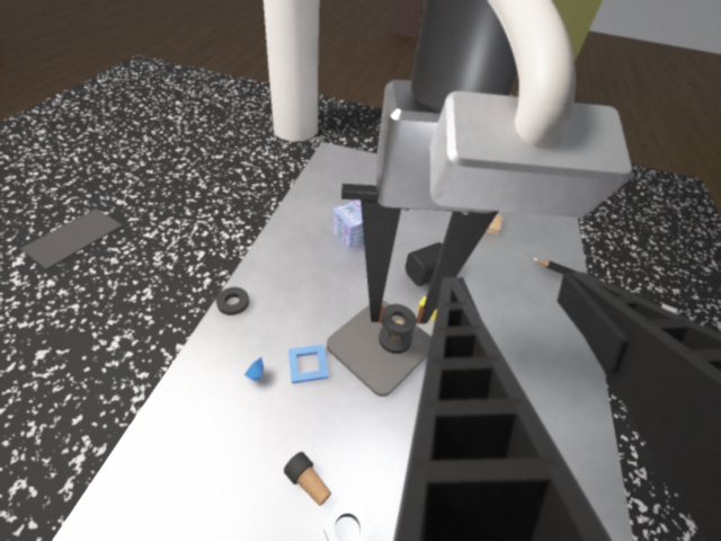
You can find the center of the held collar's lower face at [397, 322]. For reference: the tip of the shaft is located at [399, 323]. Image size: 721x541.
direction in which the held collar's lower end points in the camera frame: [-0.18, 0.70, 0.69]
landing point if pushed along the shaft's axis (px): [397, 323]
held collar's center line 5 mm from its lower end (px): [399, 318]
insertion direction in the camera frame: [-0.08, 0.67, 0.74]

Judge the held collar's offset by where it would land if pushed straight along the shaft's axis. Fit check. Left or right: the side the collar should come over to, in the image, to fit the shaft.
Right
